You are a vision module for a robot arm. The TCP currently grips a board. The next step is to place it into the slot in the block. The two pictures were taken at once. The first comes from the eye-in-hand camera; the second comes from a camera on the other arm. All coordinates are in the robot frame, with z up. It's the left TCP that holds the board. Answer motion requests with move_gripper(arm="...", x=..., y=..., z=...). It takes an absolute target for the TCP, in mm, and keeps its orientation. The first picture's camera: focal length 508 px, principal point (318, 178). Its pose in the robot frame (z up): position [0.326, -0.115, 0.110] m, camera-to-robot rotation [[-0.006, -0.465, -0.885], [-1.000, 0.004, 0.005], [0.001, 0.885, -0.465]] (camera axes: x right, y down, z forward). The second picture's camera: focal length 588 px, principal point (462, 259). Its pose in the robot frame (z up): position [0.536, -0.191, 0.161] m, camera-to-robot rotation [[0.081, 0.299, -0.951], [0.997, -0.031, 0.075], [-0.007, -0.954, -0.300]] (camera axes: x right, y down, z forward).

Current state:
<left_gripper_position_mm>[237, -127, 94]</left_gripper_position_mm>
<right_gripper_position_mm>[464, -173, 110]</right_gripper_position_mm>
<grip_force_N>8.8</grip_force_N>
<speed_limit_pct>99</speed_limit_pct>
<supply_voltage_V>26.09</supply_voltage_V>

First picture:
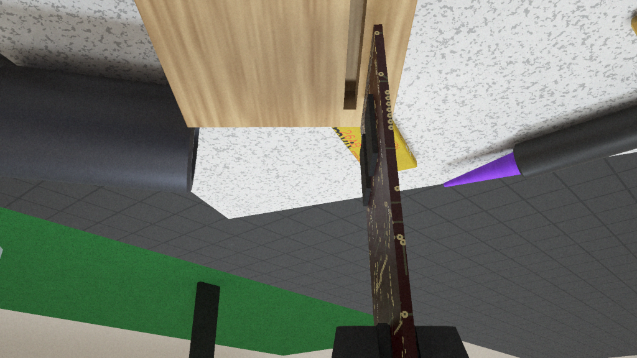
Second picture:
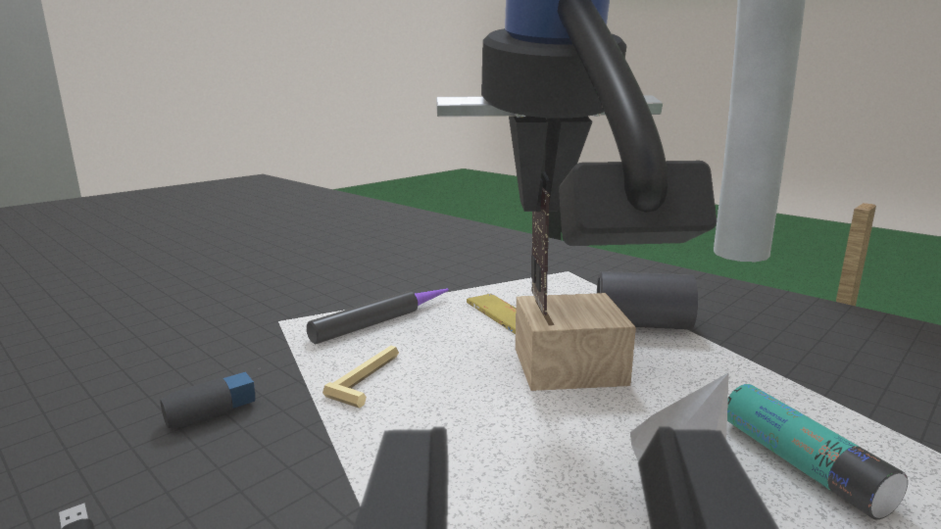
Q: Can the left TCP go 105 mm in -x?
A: move_gripper(arm="left", x=132, y=-127, z=94)
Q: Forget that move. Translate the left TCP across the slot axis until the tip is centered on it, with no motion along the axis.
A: move_gripper(arm="left", x=237, y=-124, z=94)
